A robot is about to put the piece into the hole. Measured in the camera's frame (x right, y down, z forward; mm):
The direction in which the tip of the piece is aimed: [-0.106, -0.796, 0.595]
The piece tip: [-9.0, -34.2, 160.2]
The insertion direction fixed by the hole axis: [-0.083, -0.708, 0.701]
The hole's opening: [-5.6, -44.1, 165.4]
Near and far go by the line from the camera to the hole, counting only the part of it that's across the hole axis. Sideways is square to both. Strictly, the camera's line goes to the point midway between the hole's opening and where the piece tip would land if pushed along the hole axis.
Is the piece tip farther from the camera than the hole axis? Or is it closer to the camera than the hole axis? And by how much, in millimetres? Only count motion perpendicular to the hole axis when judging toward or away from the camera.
farther, 3 mm
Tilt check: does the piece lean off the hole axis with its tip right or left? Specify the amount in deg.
left, 1°
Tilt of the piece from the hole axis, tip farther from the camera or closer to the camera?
closer
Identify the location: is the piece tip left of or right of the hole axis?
left
